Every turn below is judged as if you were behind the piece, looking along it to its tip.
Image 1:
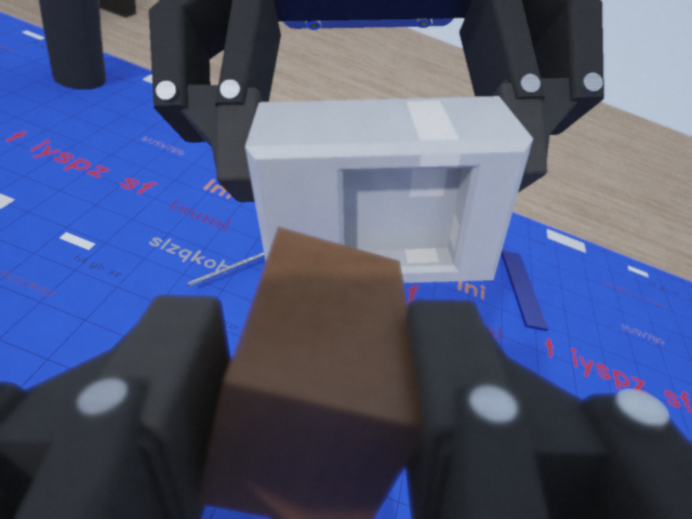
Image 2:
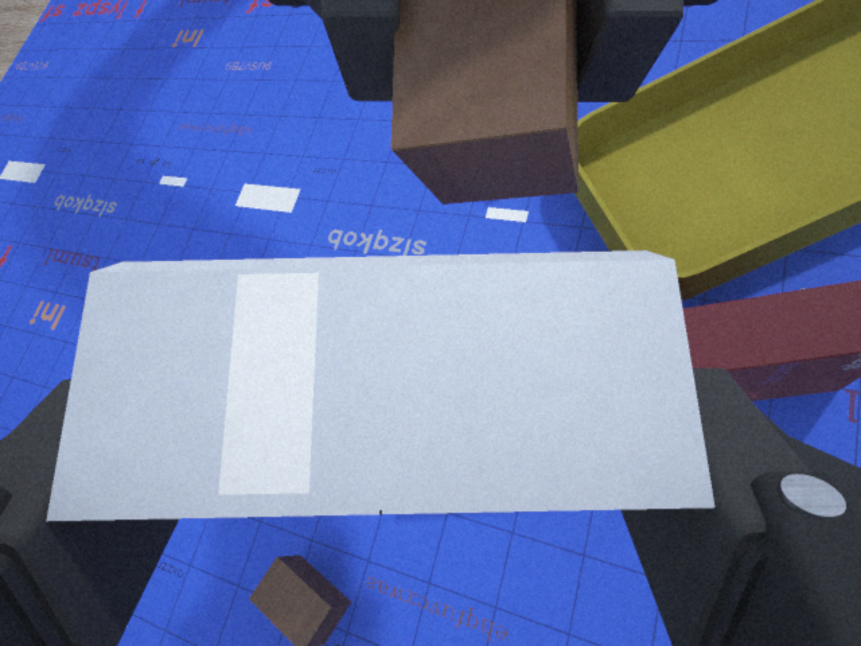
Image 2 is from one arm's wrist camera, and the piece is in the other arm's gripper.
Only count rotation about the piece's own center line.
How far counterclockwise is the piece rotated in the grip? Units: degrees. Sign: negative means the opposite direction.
-17

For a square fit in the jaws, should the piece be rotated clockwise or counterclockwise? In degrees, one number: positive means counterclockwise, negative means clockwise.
17
